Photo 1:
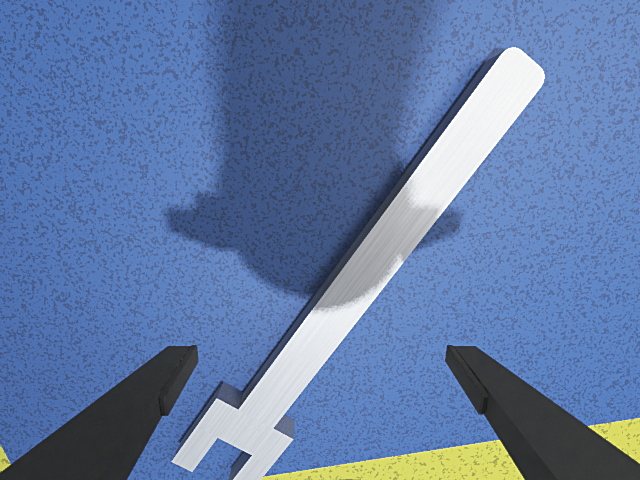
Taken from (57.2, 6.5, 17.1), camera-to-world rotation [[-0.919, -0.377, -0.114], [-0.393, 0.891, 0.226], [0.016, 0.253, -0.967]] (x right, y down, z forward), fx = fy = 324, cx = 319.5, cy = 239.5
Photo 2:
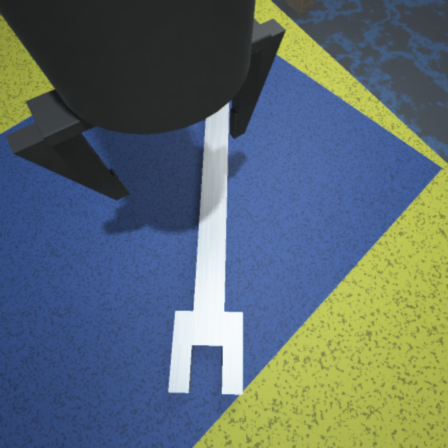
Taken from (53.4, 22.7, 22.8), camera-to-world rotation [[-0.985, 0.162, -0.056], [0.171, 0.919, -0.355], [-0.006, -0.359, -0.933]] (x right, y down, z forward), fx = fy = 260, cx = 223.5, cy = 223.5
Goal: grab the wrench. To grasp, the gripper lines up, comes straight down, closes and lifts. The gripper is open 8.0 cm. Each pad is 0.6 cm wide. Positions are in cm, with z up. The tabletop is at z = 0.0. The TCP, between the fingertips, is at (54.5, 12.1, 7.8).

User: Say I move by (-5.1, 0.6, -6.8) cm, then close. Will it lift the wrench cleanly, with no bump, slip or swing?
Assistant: No.
